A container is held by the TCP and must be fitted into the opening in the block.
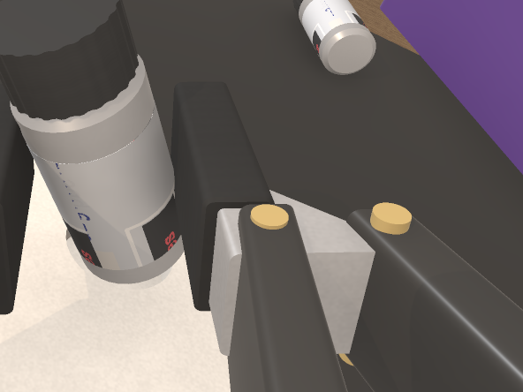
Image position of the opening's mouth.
x=120, y=244
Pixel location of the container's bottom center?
x=136, y=242
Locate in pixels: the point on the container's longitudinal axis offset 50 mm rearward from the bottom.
x=62, y=45
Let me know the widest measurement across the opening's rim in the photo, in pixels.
112 px
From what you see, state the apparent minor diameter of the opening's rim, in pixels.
78 px
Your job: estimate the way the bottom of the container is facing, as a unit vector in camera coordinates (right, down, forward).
[0.25, 0.70, 0.67]
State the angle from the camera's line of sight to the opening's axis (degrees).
46 deg
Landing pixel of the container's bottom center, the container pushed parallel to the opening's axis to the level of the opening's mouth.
x=120, y=277
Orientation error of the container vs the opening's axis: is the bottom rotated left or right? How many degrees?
Right, 27 deg
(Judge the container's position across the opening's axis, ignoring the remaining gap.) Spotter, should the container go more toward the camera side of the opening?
No
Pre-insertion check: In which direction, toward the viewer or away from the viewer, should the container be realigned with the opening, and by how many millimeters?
Away from the viewer, 9 mm
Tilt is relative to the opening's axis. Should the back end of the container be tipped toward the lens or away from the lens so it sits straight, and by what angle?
Away from the lens, 16°
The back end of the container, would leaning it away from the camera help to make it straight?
Yes
